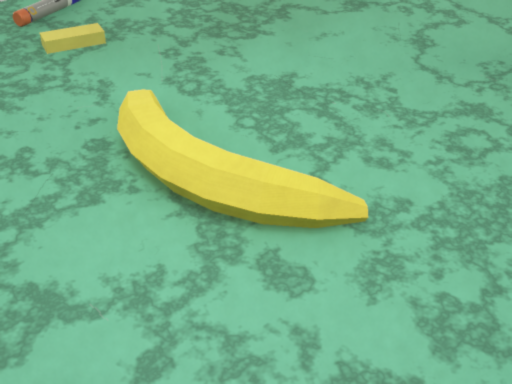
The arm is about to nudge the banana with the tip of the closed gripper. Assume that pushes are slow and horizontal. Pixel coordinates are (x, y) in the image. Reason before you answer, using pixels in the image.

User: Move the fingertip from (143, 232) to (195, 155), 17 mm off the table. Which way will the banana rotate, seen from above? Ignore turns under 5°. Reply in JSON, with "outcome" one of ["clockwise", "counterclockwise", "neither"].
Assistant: Center of mass: (198, 158)
Looking along the push, its line passes 2 mm left of the center of mass.
That leaves almost no lever to turn it.
Answer: {"outcome": "neither"}
